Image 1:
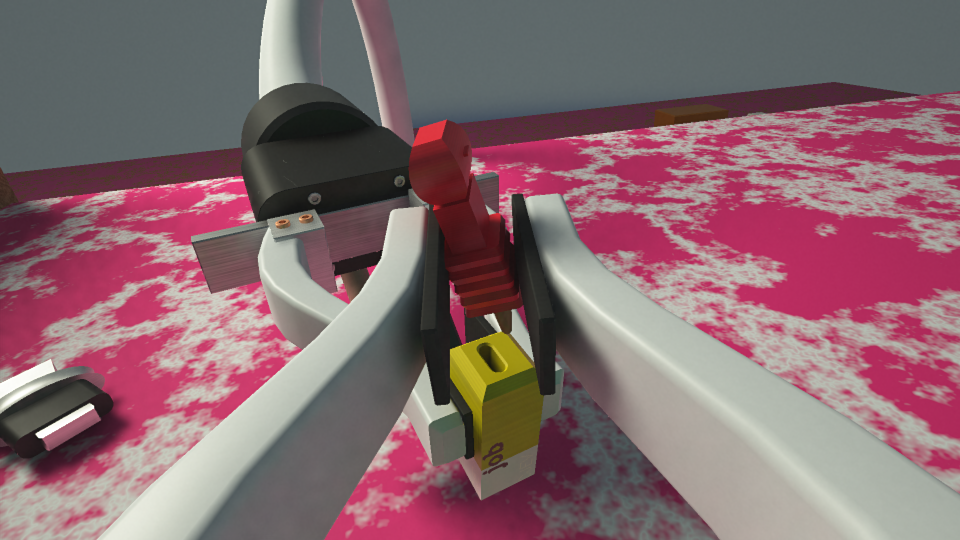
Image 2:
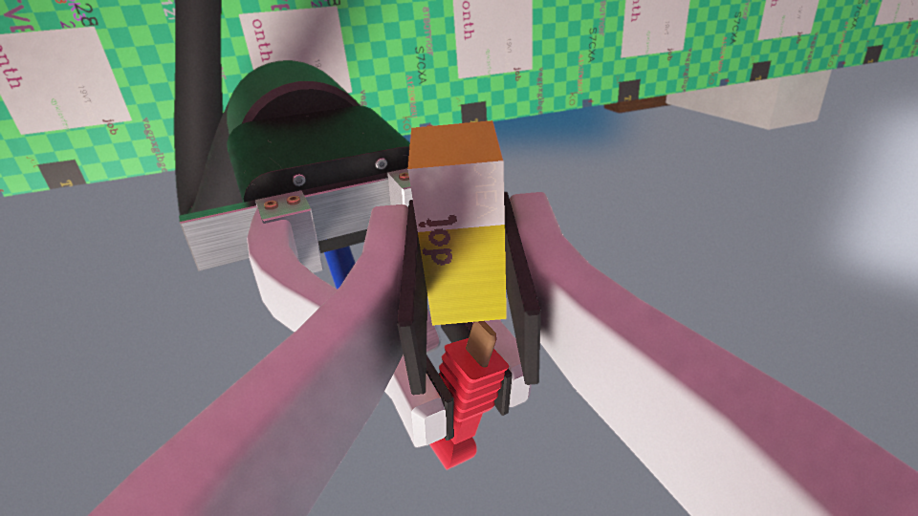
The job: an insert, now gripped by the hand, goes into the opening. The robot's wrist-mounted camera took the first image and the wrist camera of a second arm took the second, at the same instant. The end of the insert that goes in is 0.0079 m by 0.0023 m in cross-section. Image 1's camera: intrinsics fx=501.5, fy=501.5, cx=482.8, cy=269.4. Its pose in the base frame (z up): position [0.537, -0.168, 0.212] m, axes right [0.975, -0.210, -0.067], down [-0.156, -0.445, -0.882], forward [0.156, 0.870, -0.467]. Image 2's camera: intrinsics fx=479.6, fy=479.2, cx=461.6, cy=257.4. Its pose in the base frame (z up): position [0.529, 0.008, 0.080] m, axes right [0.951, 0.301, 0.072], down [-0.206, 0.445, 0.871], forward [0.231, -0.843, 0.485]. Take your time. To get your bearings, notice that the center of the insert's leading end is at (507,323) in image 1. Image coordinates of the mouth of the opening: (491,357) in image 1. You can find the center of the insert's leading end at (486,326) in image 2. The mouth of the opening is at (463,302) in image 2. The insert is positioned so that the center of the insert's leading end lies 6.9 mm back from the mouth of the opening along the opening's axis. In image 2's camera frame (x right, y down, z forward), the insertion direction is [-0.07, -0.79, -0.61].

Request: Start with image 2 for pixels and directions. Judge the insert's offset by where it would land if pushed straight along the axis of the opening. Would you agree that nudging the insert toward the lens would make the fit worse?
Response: Yes
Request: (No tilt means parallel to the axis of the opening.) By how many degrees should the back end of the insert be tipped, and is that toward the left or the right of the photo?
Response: 17°, toward the right.
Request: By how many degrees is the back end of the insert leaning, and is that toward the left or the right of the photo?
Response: 17°, toward the left.
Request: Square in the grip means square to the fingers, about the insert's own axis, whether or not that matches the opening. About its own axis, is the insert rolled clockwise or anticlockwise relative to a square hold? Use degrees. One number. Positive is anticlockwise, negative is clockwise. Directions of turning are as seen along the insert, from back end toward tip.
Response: -7
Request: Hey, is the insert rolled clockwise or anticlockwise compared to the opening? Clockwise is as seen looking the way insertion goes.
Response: Clockwise
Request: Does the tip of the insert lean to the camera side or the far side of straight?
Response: It leans to the far side, by 7°.
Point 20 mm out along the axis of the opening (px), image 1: (493,286)
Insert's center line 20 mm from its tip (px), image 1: (479,253)
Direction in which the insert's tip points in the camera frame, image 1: [0.31, 0.75, 0.58]
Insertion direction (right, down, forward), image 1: [-0.01, 0.81, 0.58]
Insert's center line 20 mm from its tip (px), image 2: (466,387)
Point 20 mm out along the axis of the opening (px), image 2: (469,359)
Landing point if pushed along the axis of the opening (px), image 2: (484,305)
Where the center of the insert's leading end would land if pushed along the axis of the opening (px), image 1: (506,345)
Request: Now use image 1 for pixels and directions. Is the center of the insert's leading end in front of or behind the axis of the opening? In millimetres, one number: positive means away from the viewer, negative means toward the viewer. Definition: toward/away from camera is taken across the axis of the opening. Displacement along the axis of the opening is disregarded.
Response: 3.8
